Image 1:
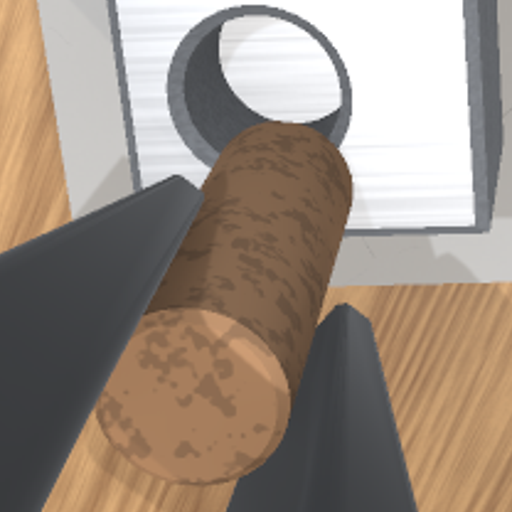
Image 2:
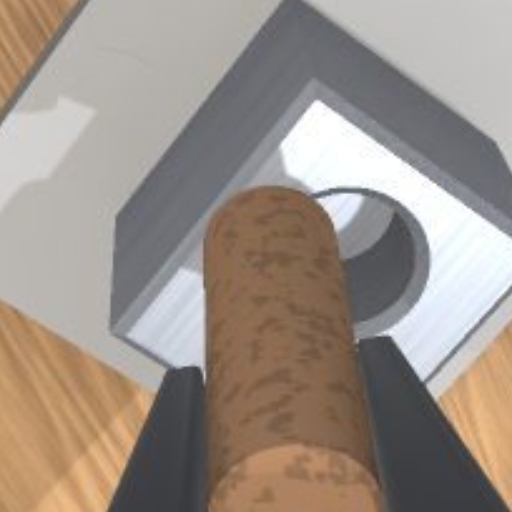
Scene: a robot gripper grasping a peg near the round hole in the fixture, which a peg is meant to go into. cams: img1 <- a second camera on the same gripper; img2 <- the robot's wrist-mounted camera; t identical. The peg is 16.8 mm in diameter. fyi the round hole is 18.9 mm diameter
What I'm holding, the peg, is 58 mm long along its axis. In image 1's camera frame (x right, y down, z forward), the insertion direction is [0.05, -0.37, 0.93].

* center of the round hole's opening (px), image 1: [259, 97]
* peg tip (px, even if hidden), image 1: [284, 186]
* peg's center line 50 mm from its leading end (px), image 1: [205, 365]
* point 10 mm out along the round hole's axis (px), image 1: [242, 121]
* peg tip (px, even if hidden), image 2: [269, 242]
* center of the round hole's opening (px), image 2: [344, 266]
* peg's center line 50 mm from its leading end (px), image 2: [292, 476]
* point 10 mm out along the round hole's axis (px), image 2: [353, 302]
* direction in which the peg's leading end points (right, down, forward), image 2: [0.00, -0.51, 0.86]
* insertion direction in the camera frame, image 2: [-0.02, -0.48, 0.88]
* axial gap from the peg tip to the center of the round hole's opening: 0.0020 m
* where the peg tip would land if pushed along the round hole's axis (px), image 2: [268, 236]
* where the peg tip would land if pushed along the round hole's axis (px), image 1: [287, 180]

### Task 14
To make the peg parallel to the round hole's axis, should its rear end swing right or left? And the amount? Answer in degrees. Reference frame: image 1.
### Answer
left, 2°

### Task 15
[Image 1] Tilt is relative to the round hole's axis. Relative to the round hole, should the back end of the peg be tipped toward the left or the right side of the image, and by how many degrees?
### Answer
Toward the left side, 2 degrees

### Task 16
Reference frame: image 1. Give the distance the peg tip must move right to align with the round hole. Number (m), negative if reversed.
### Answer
-0.0028

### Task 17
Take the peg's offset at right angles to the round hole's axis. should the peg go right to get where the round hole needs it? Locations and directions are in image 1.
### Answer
no

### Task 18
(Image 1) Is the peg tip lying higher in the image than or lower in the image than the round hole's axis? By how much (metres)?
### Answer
lower, 0.0104 m

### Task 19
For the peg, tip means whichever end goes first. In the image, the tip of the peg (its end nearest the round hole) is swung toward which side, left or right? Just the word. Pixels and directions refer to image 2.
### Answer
right

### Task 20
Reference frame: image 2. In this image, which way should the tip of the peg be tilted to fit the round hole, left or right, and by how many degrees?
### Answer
Left, 2 degrees

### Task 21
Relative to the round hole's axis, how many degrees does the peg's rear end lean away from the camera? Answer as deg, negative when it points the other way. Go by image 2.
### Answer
2
